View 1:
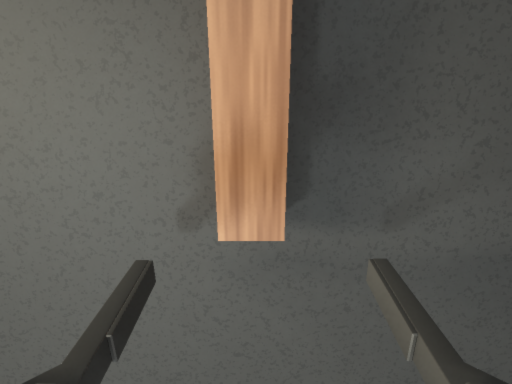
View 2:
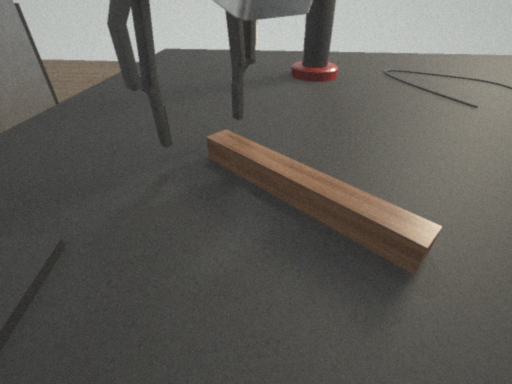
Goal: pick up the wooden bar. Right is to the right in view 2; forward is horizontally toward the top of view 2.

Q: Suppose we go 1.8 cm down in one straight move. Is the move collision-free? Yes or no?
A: Yes
